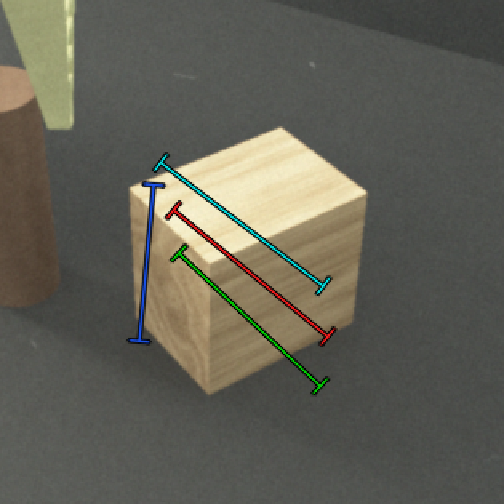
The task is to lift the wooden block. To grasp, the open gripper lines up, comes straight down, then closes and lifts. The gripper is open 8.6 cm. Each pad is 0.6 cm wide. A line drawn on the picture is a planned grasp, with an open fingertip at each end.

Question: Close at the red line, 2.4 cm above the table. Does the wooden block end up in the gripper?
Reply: Yes.
